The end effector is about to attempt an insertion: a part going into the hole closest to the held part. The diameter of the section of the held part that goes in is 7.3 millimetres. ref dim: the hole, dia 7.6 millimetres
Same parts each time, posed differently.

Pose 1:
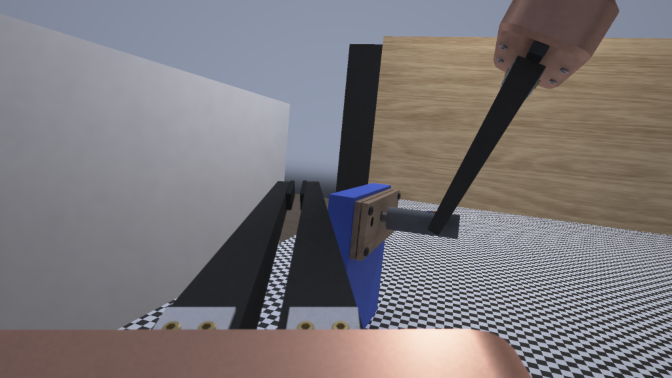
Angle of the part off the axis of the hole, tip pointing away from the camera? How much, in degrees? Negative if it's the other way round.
-0.2
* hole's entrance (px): x=381, y=216

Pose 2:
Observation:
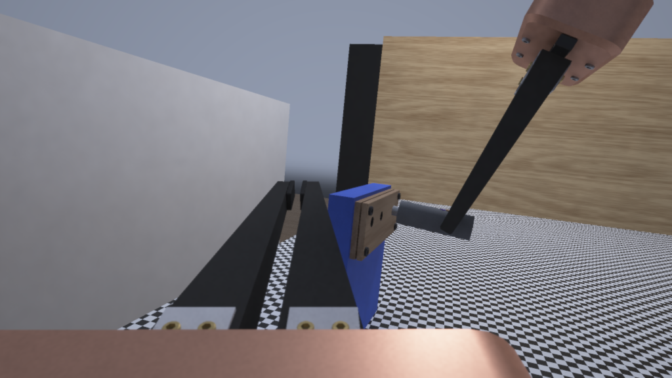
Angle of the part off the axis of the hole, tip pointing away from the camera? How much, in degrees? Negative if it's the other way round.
-2.4
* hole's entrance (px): x=381, y=216
